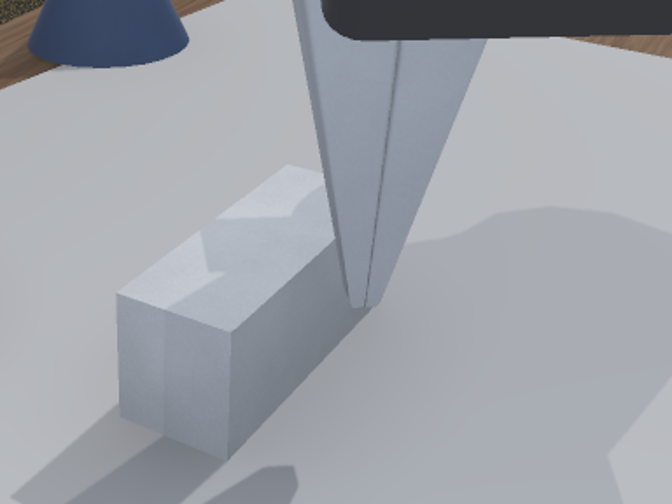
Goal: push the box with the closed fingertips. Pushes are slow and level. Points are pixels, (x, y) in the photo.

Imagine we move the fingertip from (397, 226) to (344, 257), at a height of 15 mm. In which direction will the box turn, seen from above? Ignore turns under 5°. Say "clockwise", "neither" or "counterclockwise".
neither
